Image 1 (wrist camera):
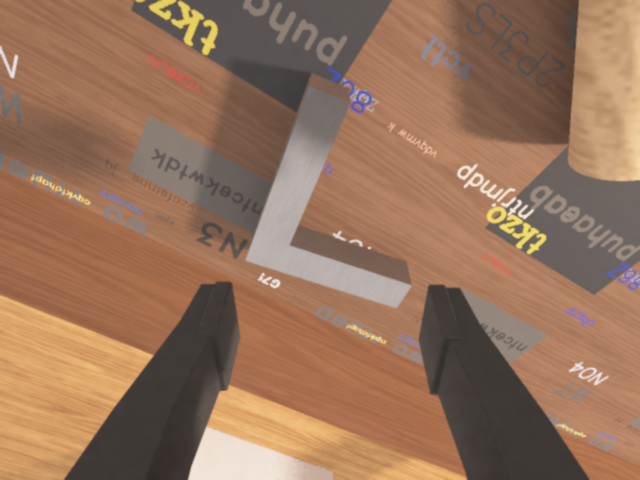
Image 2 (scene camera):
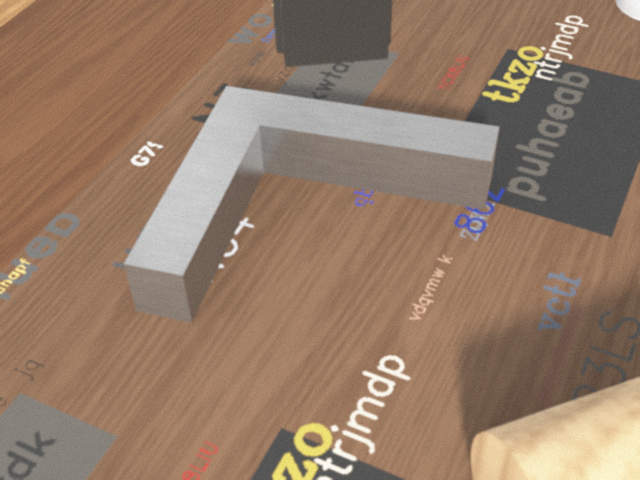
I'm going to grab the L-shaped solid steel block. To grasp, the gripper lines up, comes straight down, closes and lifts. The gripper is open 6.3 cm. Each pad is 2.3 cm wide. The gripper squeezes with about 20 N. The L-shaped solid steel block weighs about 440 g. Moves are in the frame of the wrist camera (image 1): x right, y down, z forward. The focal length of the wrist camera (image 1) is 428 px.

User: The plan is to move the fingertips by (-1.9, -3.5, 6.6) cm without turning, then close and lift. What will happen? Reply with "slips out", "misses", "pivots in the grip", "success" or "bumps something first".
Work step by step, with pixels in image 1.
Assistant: Open fingertips: (224, 217) and (351, 218)
Their height above the table: 1.1 cm
Way in: clear.
The fingers overlap it by 1.0 cm from their tips.
Width at the pads: 2.7 cm
Once gripped, the pads press on it about 15° from head-on.
Weight: about 440 g
Center of mass: (316, 219), 1.8 cm horizontally from the middle of where it's gripped
The pads can hold that.
Answer: success
